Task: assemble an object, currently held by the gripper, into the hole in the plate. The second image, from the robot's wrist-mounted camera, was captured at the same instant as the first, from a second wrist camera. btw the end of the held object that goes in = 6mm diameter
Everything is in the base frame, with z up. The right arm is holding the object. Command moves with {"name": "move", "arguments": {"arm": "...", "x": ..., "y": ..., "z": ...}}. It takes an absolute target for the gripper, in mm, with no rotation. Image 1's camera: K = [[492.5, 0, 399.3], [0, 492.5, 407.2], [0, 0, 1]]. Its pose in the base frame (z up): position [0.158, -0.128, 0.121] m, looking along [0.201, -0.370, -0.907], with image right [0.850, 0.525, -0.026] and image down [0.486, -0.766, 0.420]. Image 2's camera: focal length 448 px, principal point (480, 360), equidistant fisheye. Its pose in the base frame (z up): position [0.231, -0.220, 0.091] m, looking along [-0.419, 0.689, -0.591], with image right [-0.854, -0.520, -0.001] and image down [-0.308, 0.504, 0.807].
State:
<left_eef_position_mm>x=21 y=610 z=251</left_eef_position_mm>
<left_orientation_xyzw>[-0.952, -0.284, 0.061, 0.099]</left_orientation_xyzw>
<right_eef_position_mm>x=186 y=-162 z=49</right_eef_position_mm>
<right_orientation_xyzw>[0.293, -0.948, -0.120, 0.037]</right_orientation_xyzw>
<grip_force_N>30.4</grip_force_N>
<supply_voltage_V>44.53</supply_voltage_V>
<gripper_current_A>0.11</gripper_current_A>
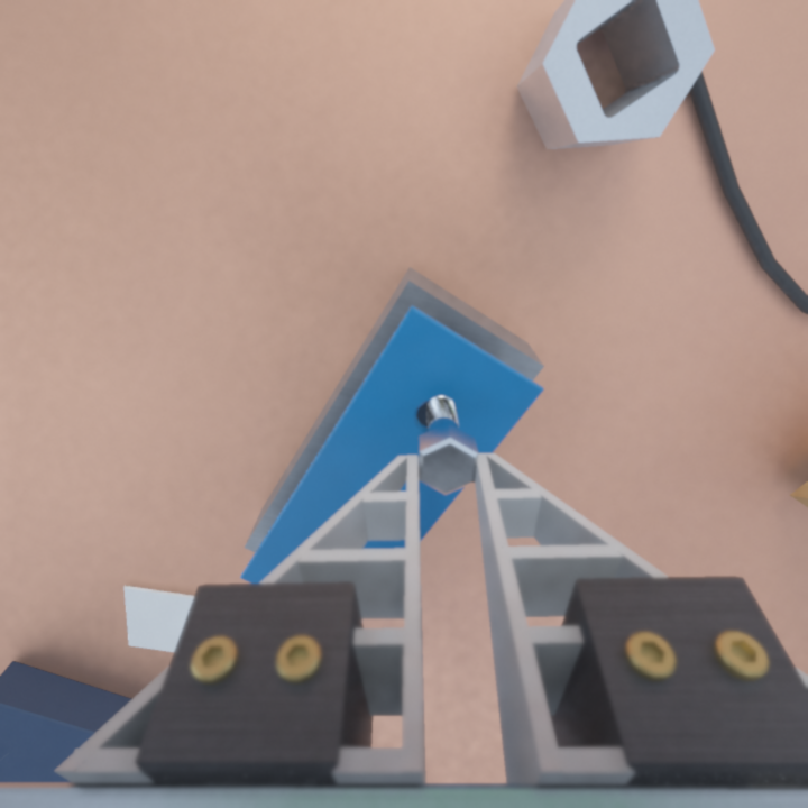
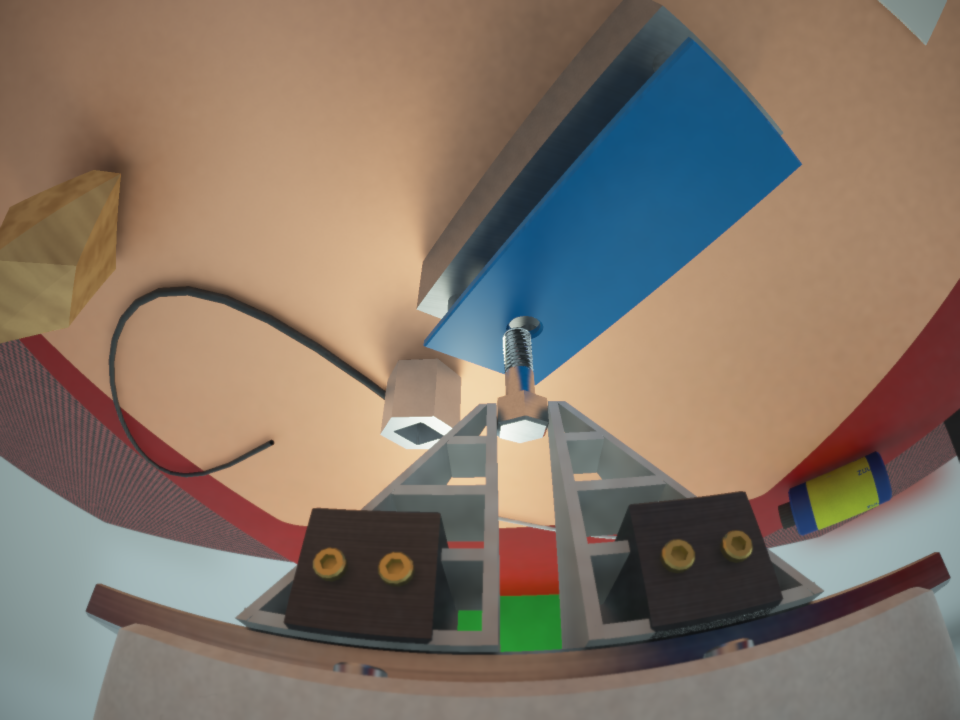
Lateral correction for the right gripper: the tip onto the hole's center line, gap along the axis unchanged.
{"name": "move", "arguments": {"arm": "right", "x": 186, "y": -165, "z": 49}}

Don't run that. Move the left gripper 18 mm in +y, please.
{"name": "move", "arguments": {"arm": "left", "x": 21, "y": 628, "z": 251}}
